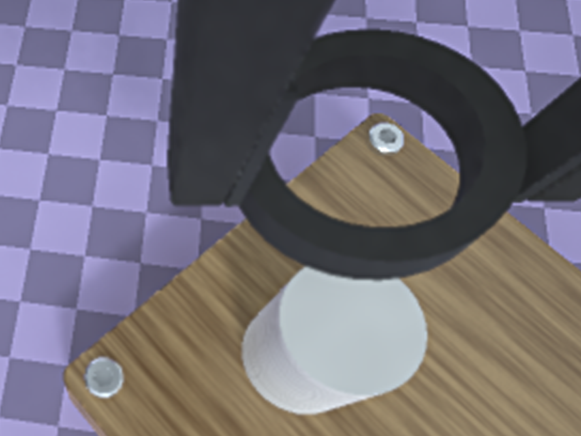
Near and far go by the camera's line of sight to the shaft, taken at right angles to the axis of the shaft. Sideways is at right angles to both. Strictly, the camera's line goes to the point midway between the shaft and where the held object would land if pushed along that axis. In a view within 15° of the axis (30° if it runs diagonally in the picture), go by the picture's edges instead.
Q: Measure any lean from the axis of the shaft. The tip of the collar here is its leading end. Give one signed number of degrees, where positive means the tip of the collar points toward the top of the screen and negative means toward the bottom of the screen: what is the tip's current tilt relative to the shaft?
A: -5

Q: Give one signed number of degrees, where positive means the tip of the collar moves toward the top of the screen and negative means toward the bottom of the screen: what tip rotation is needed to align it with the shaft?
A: 5

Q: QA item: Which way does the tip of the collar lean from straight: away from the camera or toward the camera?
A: The tip leans 4° away from the camera.

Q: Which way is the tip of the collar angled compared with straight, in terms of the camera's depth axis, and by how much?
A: Away from the camera, 4°

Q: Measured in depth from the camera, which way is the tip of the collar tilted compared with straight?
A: Away from the camera

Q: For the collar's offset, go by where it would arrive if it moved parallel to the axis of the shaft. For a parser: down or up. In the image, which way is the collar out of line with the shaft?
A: up
